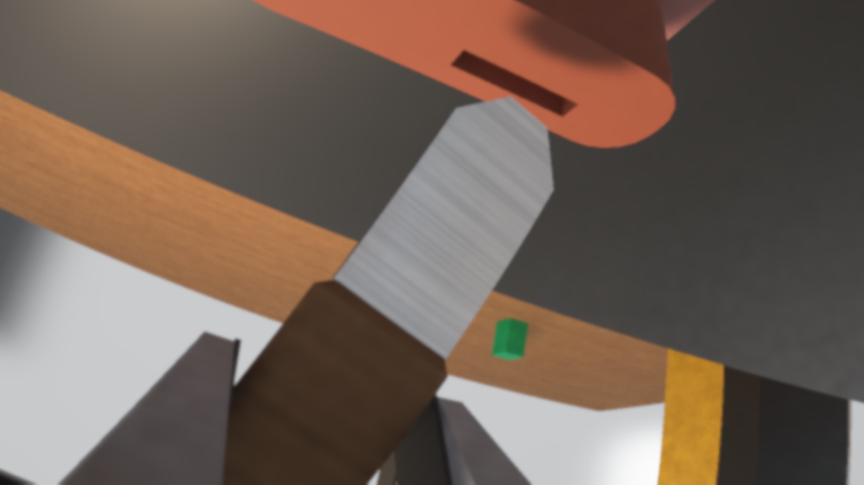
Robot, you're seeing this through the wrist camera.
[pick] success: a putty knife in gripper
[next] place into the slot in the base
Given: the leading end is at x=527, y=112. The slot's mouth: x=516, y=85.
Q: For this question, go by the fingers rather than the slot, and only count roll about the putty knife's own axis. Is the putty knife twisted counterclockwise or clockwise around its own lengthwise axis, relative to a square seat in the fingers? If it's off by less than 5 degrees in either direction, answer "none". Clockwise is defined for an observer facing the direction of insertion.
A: none
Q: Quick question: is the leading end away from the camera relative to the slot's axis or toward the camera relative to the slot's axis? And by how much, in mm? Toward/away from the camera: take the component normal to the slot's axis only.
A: toward, 3.2 mm
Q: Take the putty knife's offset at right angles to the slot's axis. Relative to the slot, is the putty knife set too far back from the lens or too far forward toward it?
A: Too far forward toward the lens, 3.2 mm.
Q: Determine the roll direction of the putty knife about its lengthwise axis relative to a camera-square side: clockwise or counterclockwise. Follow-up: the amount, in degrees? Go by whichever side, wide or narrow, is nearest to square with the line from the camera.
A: clockwise, 17 degrees
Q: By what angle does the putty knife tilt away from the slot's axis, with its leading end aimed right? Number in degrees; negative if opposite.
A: 24
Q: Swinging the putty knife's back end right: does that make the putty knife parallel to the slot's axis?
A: yes
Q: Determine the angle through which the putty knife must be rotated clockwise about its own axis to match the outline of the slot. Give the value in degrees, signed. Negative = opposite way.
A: 0
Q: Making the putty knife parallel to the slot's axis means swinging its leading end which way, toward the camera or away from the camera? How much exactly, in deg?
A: away, 6 degrees
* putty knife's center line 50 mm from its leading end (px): x=347, y=377
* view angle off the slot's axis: 51 degrees
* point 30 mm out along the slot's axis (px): x=500, y=242
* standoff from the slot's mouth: 8.2 mm
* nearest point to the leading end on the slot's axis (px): x=513, y=122
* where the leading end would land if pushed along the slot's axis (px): x=530, y=74
